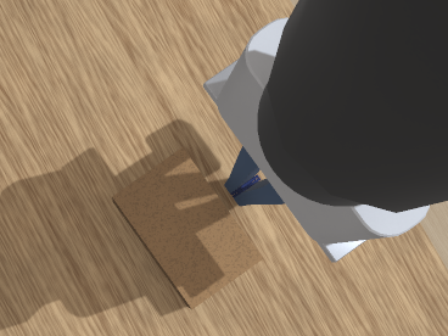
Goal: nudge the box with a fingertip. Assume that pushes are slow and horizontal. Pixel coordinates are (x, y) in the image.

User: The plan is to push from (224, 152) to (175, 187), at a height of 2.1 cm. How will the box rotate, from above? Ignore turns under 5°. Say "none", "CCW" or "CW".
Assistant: CCW
